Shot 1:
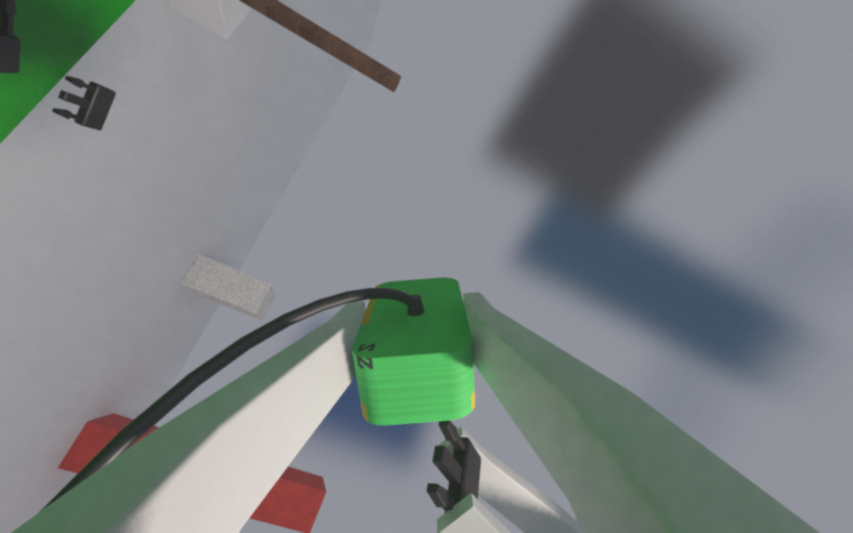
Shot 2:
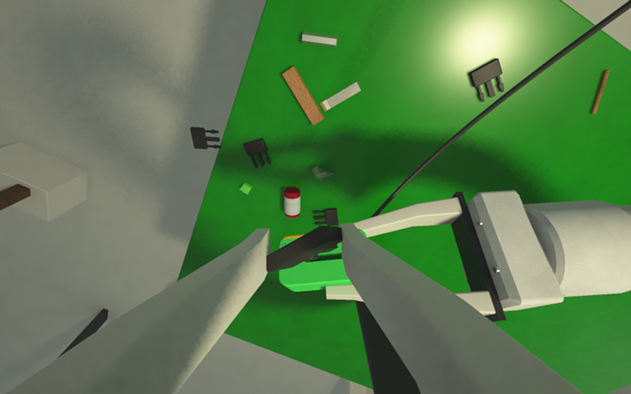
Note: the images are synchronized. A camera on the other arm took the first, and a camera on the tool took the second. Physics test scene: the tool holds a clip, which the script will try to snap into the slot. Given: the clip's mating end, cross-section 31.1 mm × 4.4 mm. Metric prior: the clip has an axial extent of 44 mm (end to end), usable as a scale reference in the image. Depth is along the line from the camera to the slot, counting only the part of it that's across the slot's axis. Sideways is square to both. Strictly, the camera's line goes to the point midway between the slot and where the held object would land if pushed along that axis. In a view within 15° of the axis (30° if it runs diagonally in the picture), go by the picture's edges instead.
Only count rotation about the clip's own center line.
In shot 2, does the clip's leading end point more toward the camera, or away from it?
away
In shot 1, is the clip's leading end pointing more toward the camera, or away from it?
toward
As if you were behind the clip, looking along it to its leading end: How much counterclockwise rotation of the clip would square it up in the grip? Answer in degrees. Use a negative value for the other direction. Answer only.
-22
